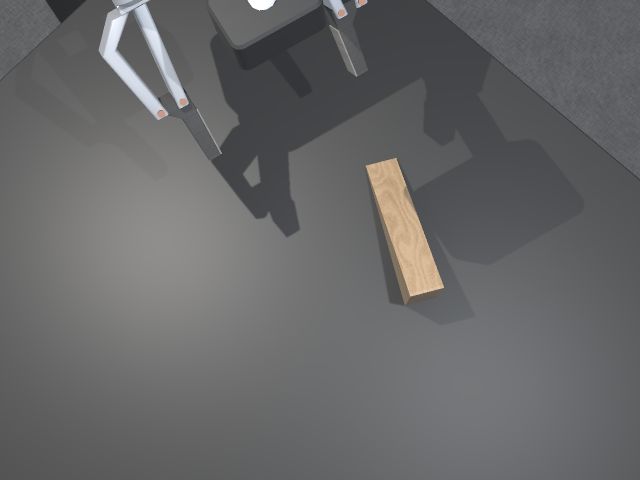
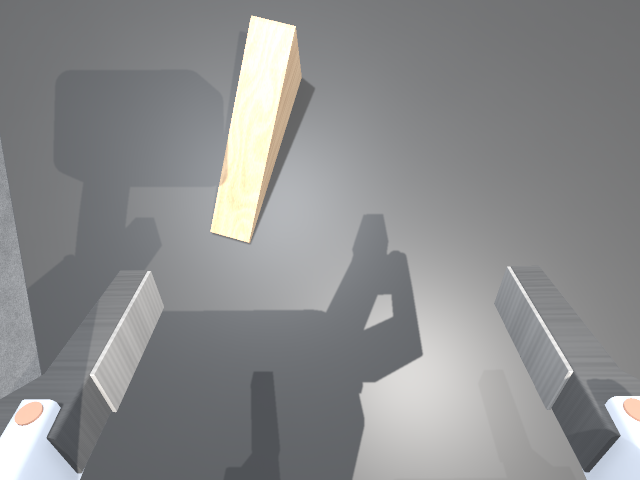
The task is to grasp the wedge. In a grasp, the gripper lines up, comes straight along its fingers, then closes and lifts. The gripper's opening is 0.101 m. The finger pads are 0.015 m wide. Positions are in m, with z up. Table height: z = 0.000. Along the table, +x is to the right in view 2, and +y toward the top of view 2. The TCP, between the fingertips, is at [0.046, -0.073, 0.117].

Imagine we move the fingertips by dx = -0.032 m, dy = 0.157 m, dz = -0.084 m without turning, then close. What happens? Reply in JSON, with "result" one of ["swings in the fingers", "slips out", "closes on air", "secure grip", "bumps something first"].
{"result": "secure grip"}

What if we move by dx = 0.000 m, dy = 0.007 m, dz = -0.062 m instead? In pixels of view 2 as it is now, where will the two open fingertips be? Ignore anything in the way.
[217, 277] and [438, 275]

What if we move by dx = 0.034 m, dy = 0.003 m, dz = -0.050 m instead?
[289, 284] and [529, 281]

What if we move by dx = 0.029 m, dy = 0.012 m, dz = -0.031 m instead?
[271, 258] and [539, 255]

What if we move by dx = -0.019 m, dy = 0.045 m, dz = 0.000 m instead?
[108, 145] and [429, 139]

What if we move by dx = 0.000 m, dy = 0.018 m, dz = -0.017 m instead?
[182, 237] and [474, 233]

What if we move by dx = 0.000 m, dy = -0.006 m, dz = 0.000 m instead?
[156, 308] and [501, 304]
